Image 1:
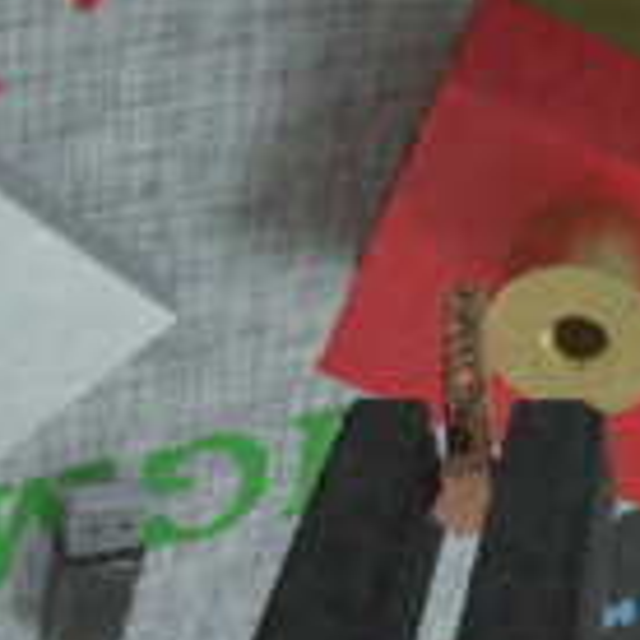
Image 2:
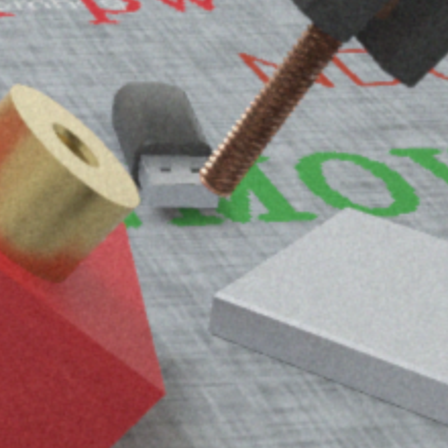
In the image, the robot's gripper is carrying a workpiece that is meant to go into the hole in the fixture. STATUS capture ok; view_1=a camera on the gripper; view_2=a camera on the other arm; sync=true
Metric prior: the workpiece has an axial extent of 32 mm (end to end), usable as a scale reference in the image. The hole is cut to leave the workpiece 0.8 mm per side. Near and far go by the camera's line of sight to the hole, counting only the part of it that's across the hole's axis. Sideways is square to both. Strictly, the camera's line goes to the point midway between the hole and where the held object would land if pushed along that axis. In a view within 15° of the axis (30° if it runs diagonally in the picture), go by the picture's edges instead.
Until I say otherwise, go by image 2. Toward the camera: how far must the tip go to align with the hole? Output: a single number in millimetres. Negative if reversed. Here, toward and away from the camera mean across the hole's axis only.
-0.7

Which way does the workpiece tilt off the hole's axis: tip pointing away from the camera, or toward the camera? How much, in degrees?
Away, 10 degrees

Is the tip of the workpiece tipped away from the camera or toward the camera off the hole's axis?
Away

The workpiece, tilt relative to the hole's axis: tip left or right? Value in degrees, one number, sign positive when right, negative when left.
8

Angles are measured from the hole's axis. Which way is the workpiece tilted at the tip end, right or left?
Right
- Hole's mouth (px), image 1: [577, 343]
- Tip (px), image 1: [464, 300]
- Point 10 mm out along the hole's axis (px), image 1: [563, 400]
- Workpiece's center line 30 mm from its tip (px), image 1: [471, 491]
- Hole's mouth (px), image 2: [75, 145]
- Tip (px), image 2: [214, 185]
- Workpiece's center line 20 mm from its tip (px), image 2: [308, 57]
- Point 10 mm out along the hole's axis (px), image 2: [129, 87]
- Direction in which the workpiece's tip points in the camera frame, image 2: [-0.47, 0.67, 0.58]
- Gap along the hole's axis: 8.7 mm
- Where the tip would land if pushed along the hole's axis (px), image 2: [165, 234]
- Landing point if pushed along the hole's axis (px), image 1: [481, 251]

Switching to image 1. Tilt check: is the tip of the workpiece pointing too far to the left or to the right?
left

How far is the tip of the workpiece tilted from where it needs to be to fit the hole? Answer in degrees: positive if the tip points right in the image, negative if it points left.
-12°
